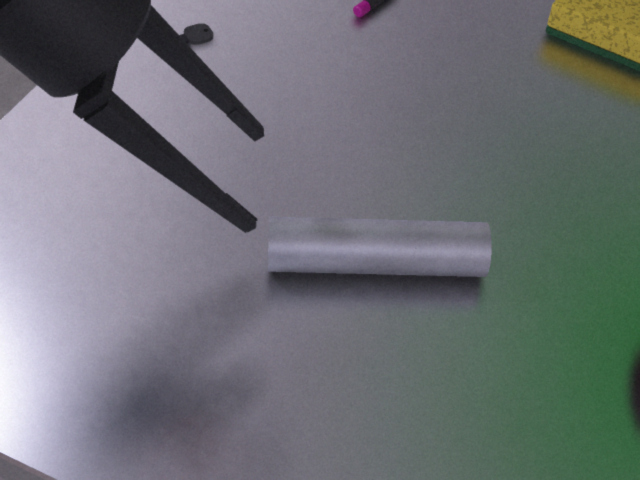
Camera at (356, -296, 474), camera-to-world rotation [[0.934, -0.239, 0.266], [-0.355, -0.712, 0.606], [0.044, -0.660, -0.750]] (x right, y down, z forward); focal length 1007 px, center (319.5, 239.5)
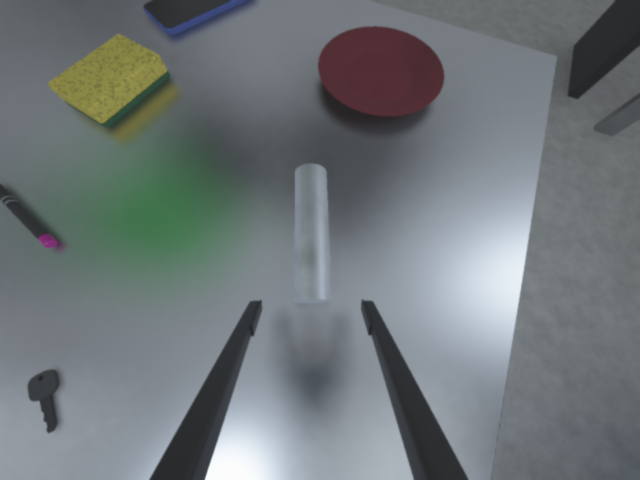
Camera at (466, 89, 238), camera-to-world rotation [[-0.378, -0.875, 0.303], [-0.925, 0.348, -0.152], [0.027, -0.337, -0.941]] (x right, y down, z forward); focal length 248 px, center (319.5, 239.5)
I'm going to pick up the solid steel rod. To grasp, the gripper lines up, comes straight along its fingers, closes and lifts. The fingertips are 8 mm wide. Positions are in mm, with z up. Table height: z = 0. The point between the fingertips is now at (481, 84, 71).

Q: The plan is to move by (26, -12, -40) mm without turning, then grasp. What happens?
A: It slips out of the fingers as they lift.

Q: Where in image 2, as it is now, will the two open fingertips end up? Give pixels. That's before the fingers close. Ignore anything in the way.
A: (275, 274) and (351, 274)

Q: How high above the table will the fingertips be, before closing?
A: 31 mm

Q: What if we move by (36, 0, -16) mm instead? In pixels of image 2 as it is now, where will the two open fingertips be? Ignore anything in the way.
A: (251, 261) and (337, 261)

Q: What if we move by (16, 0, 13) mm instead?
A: (250, 278) and (354, 278)

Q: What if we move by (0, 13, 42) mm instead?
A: (219, 307) and (352, 306)
